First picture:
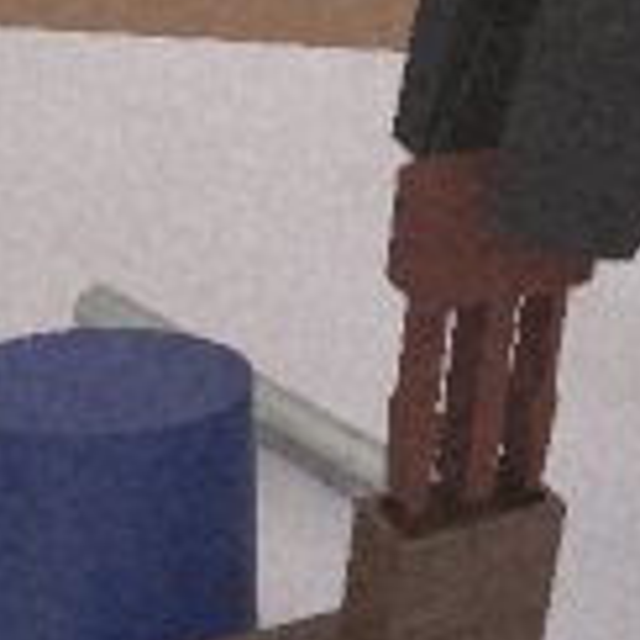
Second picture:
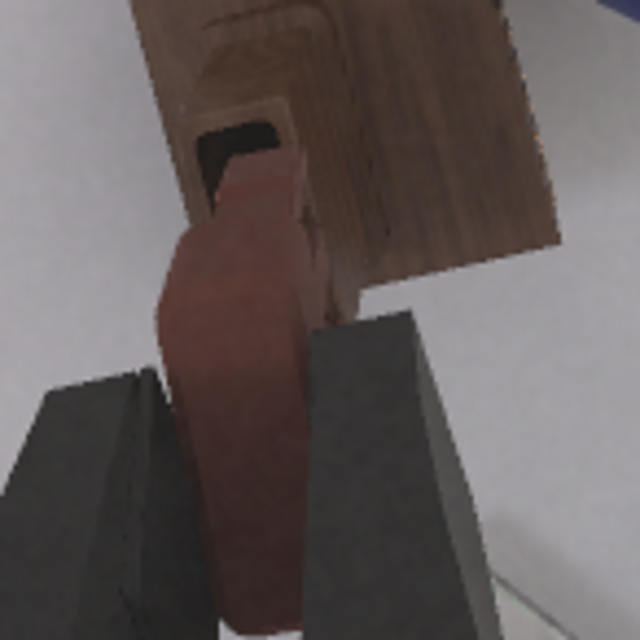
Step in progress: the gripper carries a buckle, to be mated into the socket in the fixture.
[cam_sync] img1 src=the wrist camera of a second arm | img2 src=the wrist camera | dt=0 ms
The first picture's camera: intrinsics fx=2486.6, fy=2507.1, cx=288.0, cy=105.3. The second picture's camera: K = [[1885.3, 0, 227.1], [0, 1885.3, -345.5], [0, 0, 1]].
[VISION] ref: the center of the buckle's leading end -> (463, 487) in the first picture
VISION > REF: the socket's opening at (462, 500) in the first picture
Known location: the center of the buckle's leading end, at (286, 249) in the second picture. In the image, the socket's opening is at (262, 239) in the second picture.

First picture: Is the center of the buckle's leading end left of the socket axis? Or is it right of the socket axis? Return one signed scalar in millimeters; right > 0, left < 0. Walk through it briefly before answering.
Tip at (463, 487), socket at (462, 500)
Gap along the axis ≈ 0.3 mm
Pushed straight in, it lands at (462, 489)
Its miss has a component of 1.7 px left
Scale that way ≈ 9.01 px/mm
Offset = 1.7 / 9.01 = 0.2 mm
Answer: -0.2
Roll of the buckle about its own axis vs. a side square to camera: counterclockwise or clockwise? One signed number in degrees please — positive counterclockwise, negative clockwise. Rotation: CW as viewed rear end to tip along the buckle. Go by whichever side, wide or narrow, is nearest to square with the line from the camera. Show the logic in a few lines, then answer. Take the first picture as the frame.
Across its tip, its midline runs from (397, 501) to (526, 474)
Square to the camera, that would run from (388, 476) to (538, 498)
So it's rolled about 35° counterclockwise
Answer: 35
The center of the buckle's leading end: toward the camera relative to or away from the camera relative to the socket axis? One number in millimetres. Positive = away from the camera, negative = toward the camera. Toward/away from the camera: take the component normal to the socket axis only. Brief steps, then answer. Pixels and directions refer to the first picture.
The first picture: tip at (463, 487), socket at (462, 500)
The second picture: tip at (286, 249), socket at (262, 239)
Let g be the gap along the axis, d the offset away from the first picture's camera, and s the offset to the right in the first picture
s ≈ -0.2 mm
In the first picture it looks 1.4 mm out along the axis: 0.84 g + 0.54 d = 1.4
In the second picture it looks 2.2 mm across the axis (right is positive): 0.99 d - 0.13 s = 2.2
Solving: g = 0.3 mm, d = 2.2 mm
Answer: 2.2
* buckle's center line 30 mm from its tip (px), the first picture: (494, 244)
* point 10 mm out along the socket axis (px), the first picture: (474, 423)
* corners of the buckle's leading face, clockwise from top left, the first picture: (383, 486), (511, 460), (541, 488), (412, 515)
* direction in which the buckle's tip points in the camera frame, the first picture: [-0.09, 0.92, 0.38]
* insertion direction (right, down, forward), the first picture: [-0.10, 0.91, 0.41]
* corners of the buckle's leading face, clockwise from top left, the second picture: (227, 157), (302, 143), (345, 342), (270, 355)
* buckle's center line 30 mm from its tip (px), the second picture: (265, 398)
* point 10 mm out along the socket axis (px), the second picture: (249, 282)
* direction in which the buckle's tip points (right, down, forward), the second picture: [0.08, -0.02, 1.00]
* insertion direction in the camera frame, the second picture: [0.12, -0.03, 0.99]
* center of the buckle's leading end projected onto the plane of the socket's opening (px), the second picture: (286, 248)
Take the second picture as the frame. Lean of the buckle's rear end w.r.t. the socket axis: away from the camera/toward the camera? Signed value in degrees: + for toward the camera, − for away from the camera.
1
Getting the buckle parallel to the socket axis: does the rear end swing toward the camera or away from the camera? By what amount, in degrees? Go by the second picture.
away, 1°
